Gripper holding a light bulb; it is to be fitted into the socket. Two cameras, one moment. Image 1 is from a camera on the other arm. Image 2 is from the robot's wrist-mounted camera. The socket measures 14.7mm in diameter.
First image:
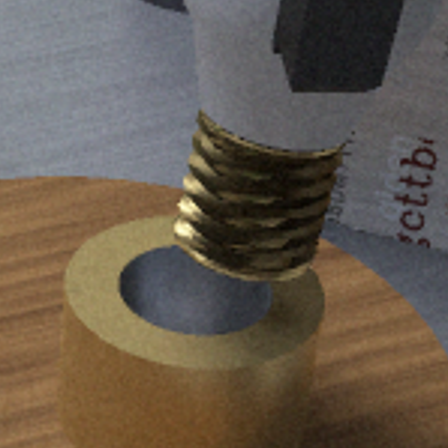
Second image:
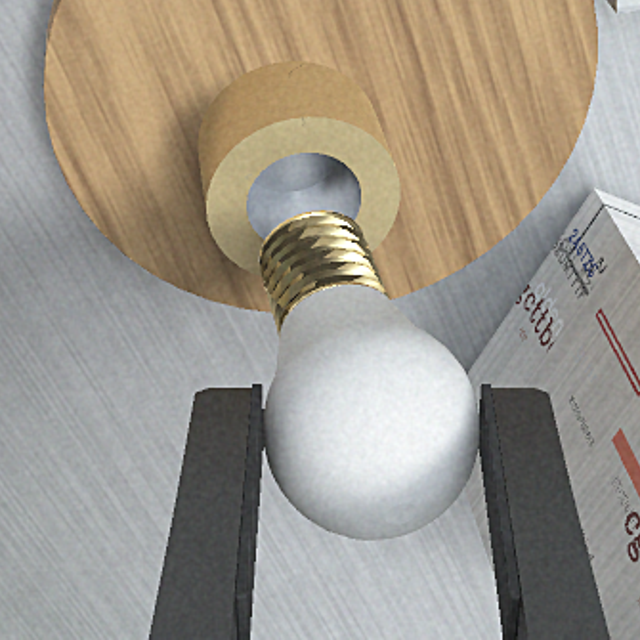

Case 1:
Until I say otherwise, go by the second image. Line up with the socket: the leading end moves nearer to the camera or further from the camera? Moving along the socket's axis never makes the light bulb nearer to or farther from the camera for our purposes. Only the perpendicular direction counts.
nearer

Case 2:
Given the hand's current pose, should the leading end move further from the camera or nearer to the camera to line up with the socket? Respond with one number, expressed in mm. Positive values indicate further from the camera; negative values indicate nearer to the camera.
-4.1

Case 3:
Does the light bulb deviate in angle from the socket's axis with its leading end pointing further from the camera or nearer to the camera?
nearer

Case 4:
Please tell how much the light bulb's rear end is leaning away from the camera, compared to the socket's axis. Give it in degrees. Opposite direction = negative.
7.8

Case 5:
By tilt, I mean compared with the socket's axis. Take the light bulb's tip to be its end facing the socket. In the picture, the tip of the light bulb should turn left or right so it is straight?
right

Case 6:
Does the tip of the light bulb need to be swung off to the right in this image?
Yes.
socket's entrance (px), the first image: (195, 289)
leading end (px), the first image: (243, 247)
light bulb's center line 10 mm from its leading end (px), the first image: (266, 153)
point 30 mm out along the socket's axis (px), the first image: (228, 7)
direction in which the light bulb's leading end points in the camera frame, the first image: [-0.20, 0.81, 0.55]
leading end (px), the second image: (311, 249)
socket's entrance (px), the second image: (304, 202)
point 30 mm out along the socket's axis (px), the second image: (343, 353)
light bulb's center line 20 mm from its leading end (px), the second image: (350, 365)
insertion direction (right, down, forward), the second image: [-0.16, -0.49, 0.85]
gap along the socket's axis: 4.6 mm
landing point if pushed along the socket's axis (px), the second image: (306, 229)
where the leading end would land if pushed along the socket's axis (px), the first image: (237, 286)

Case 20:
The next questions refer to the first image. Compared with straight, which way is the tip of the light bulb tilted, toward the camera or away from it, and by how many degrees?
Toward the camera, 6.4°

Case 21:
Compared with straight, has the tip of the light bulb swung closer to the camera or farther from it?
closer
